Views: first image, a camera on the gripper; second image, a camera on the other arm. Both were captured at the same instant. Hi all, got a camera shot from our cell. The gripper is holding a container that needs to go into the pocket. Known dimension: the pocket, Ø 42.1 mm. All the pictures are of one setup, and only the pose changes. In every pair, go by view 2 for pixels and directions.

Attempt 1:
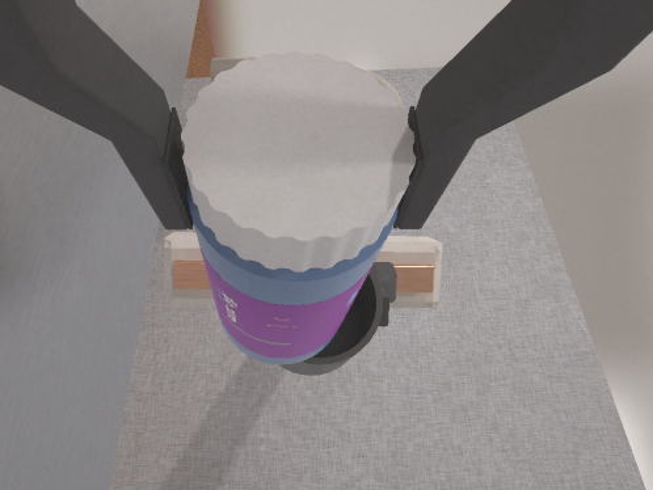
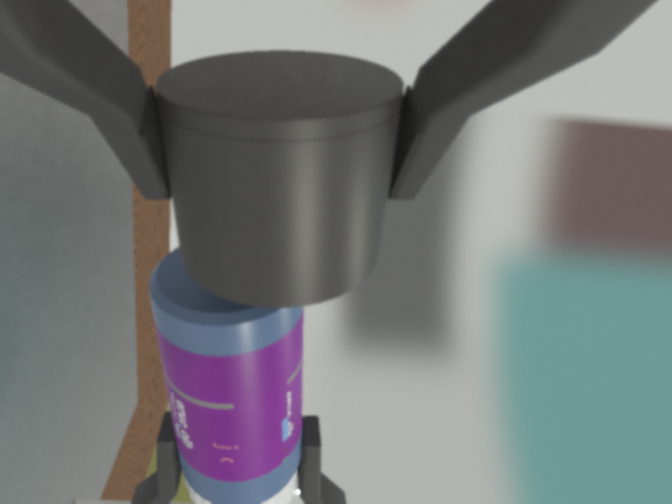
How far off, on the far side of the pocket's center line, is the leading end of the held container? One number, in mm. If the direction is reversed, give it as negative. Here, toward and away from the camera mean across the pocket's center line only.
7
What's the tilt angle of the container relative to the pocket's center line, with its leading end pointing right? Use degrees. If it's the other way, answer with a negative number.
0
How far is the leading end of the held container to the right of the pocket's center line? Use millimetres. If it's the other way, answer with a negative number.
-13
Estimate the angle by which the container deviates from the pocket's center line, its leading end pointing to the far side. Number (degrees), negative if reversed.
5
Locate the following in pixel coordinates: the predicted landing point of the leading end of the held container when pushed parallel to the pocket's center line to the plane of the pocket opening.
(223, 225)
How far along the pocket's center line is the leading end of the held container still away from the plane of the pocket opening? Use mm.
13 mm

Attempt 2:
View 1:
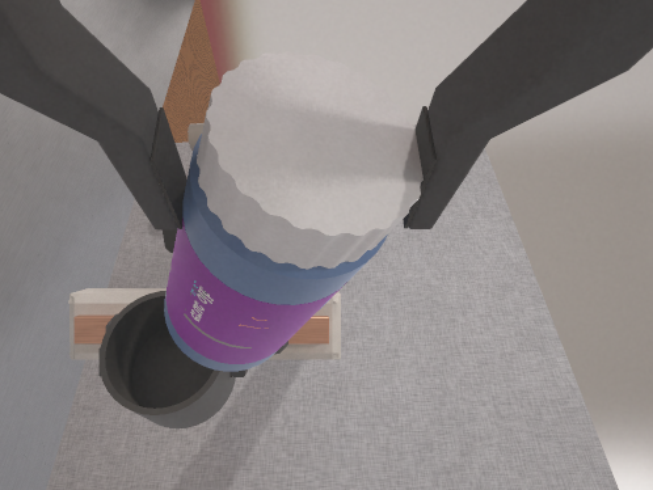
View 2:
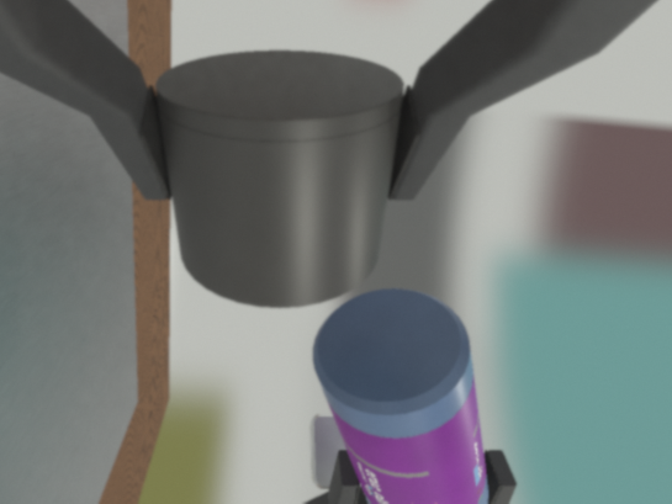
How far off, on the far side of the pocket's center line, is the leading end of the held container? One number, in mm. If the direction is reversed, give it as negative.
0
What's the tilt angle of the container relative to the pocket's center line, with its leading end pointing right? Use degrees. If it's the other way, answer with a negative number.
-17
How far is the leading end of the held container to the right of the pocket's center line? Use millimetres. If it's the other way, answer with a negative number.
28
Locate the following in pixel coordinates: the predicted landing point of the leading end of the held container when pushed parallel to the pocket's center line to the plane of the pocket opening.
(401, 250)
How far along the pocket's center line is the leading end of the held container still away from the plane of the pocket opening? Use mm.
29 mm

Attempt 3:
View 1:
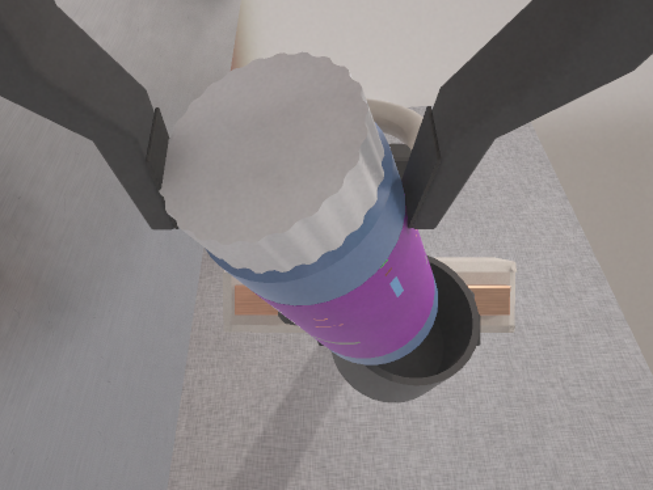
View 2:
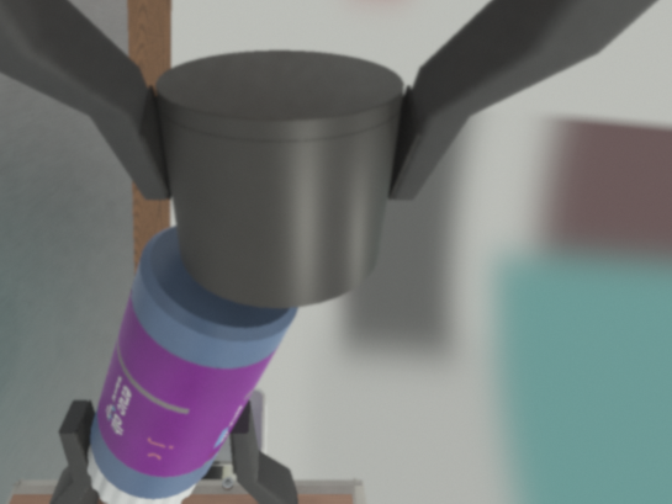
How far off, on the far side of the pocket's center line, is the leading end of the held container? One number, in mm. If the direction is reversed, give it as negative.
0
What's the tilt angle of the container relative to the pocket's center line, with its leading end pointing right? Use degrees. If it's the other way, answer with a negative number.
21
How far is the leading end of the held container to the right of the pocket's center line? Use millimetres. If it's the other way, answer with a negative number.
-13
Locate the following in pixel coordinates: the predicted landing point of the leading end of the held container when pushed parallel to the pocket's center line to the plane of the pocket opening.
(224, 240)
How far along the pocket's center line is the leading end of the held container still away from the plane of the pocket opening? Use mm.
8 mm

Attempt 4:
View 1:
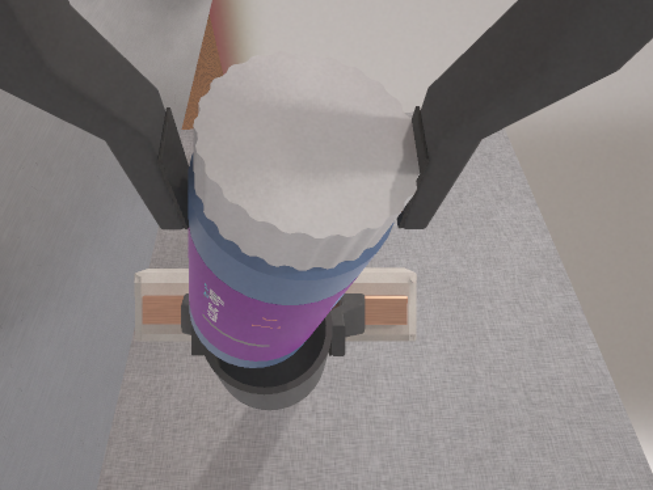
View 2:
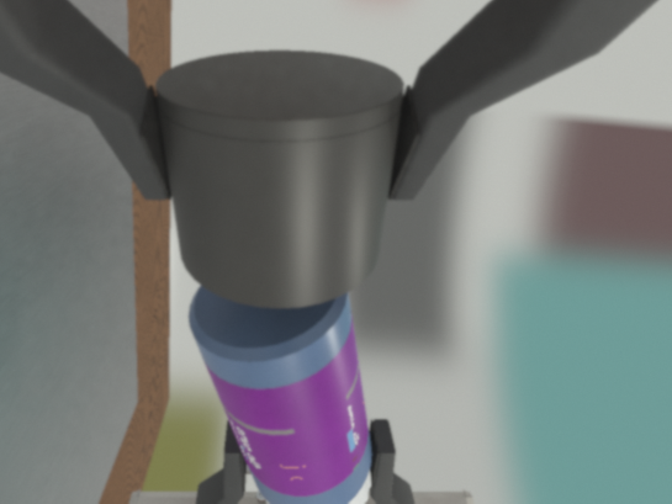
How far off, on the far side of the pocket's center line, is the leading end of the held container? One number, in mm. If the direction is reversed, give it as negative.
-2
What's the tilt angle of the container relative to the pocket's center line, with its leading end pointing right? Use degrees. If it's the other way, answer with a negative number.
-11
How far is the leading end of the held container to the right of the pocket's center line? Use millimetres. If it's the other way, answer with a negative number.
-4
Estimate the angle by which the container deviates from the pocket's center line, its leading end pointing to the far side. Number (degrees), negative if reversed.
0
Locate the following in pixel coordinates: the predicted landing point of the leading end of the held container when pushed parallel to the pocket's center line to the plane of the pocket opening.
(264, 242)
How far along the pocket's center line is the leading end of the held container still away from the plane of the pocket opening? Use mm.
14 mm

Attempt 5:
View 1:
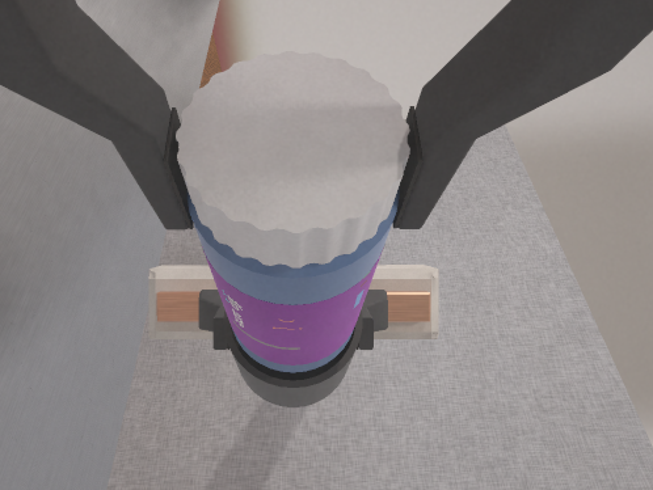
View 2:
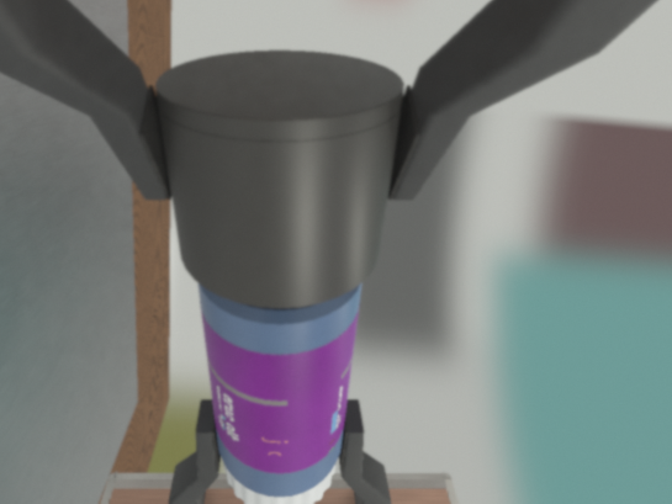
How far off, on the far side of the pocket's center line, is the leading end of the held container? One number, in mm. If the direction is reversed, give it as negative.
0
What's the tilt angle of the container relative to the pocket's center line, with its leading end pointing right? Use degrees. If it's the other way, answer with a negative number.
0
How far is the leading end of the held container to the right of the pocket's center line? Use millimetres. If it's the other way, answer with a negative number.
0
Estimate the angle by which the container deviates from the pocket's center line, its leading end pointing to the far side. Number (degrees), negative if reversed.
0
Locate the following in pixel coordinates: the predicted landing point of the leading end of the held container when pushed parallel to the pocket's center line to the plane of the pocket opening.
(279, 237)
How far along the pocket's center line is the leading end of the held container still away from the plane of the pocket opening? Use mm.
6 mm
